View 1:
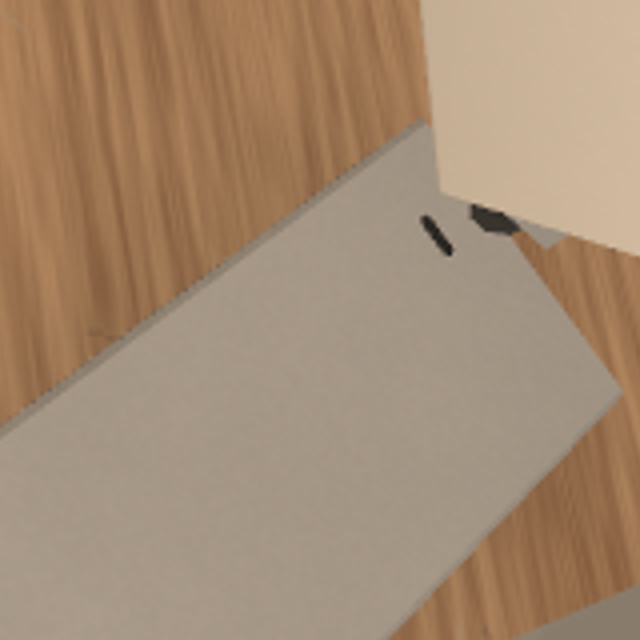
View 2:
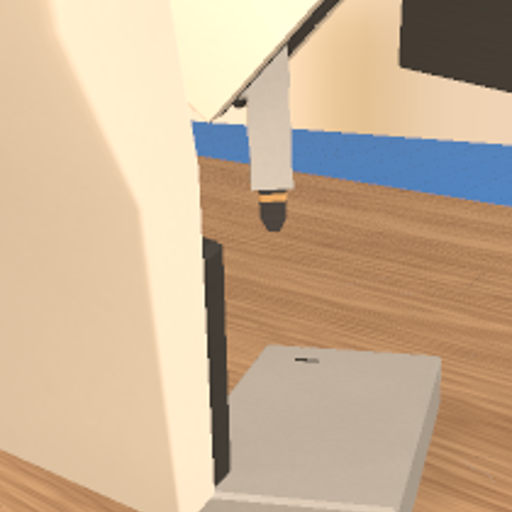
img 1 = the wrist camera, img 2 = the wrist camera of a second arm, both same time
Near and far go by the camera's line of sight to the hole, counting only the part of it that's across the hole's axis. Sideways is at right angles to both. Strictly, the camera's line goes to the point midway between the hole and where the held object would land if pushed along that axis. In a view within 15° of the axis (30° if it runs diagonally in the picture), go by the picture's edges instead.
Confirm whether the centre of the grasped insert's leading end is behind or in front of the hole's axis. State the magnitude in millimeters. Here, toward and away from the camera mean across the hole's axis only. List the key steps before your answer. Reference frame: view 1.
View 1: tip at [479, 222], hole at [436, 235]
View 2: tip at [274, 230], hole at [306, 360]
Let g be the gap along the axis, d the offset away from view 1's camera, and s the offset downward in view 1
s ≈ 0.9 mm
In view 1 it looks 3.0 mm out along the axis: 0.68 g + 0.73 d = 3.0
In view 2 it looks 18.6 mm out along the axis: 0.95 g + 0.3 d - 0.09 s = 18.6
Solving: g = 26.0 mm, d = -20.1 mm
=> In front, 20.1 mm
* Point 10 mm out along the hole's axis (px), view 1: [507, 190]
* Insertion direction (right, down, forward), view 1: [-0.65, 0.37, 0.67]
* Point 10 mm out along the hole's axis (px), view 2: [307, 302]
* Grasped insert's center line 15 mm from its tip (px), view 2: [269, 132]
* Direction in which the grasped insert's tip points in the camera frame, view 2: [0.03, 0.90, 0.44]
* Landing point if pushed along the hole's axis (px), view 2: [274, 401]
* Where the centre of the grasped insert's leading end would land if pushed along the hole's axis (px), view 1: [281, 346]
